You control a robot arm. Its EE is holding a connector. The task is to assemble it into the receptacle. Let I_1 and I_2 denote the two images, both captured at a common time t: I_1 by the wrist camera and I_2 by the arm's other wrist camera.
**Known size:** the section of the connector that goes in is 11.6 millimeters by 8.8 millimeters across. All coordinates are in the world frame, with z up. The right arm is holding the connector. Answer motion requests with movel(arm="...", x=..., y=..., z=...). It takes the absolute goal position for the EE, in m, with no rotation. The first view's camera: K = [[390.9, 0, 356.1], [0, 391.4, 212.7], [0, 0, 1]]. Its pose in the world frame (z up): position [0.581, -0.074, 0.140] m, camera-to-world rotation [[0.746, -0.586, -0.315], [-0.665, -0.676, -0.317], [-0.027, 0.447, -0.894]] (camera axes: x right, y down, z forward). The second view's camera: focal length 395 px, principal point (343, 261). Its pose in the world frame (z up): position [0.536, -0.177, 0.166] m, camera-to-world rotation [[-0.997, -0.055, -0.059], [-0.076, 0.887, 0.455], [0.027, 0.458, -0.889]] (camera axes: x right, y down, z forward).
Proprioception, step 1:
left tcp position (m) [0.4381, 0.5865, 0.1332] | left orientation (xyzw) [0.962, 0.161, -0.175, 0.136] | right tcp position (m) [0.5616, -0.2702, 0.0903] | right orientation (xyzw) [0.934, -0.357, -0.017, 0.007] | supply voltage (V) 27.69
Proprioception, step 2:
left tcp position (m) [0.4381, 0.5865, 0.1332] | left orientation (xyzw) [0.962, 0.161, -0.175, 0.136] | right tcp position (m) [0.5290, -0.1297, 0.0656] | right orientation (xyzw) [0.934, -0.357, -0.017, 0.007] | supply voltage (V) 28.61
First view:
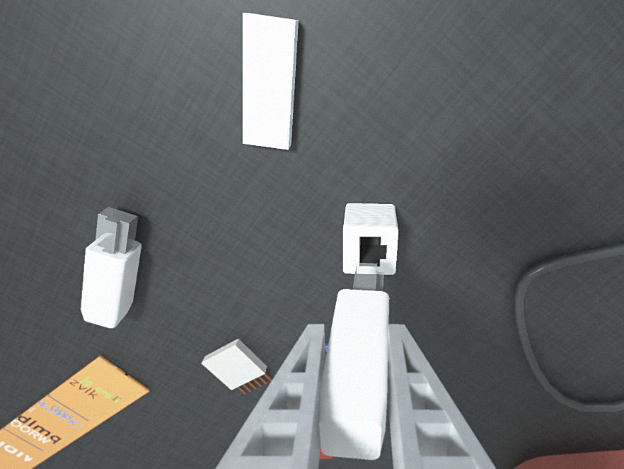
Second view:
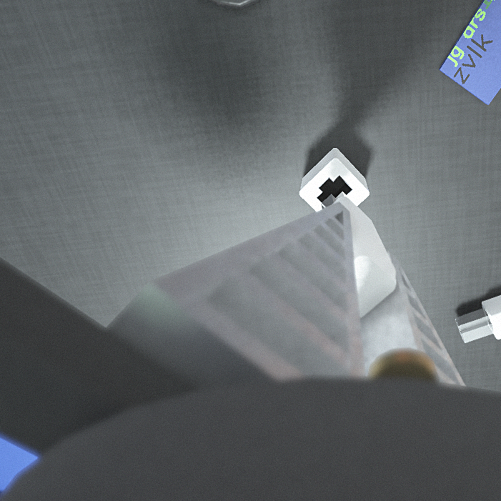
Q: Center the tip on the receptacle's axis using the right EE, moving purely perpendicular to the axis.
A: movel(arm="right", x=0.5299, y=-0.1304, z=0.0656)
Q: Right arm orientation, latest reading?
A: [0.934, -0.357, -0.017, 0.007]
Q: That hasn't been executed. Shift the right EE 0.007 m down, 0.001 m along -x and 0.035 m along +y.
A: movel(arm="right", x=0.5280, y=-0.0947, z=0.0586)
